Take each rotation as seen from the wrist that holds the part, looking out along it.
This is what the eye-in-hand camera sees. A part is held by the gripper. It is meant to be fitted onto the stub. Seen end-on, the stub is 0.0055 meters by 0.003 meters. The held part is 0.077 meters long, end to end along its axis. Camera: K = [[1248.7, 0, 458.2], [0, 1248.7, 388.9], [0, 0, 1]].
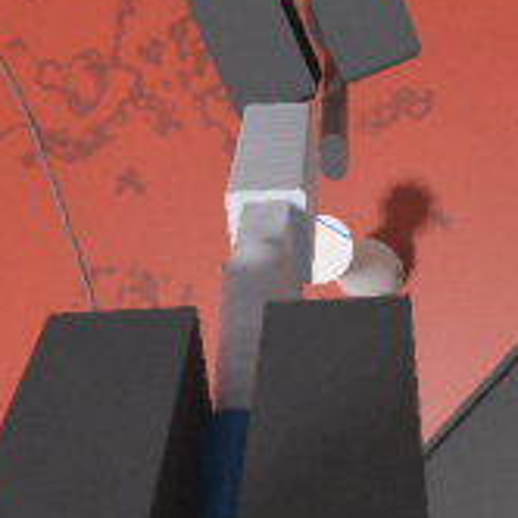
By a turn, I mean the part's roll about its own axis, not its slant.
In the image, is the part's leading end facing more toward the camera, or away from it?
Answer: Away
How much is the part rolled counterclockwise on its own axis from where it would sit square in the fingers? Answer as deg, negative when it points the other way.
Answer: 0
